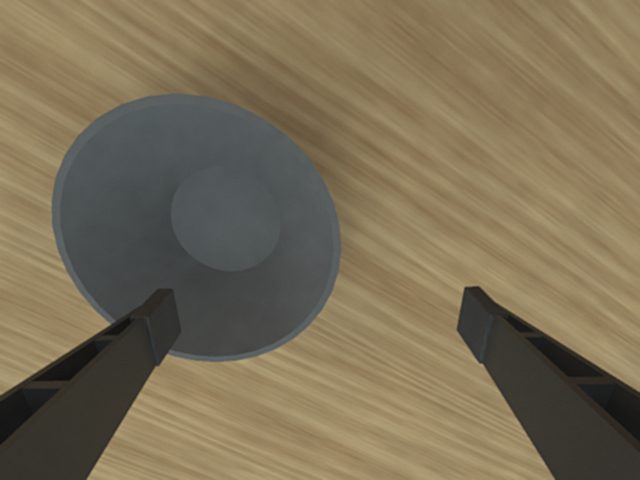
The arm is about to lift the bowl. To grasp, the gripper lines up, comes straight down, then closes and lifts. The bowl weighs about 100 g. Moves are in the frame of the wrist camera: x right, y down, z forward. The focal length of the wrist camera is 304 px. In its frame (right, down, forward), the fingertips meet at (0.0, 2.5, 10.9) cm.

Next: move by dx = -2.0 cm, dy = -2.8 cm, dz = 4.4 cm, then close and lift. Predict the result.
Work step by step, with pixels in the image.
Open fingertips: (180, 235) and (380, 233)
Their height above the table: 2.7 cm
Way in: clear.
The fingers overlap it by 1.9 cm from their tips.
Width at the pads: 1.4 cm
Once gripped, the pads press on it about 15° from head-on.
Weight: about 100 g
Center of mass: (217, 231), 5.6 cm horizontally from the middle of where it's gripped
That's more twist than the pads can resist.
Answer: It swings in the fingers, since they grip too far from its center of mass.

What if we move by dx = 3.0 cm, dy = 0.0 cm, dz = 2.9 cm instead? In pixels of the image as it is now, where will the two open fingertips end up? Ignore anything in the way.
(274, 295) and (495, 294)

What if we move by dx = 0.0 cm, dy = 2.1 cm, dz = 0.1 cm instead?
(179, 367) and (458, 365)

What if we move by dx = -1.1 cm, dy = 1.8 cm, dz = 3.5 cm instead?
(190, 330) and (403, 329)

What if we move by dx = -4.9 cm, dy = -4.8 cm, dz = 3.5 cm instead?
(109, 193) and (322, 191)

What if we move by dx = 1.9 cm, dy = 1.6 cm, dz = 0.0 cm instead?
(231, 355) and (512, 353)

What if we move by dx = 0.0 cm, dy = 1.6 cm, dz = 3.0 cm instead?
(208, 329) and (429, 328)

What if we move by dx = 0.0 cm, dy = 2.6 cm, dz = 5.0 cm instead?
(223, 338) and (416, 337)

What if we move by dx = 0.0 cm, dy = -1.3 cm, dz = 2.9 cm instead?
(208, 266) and (430, 265)
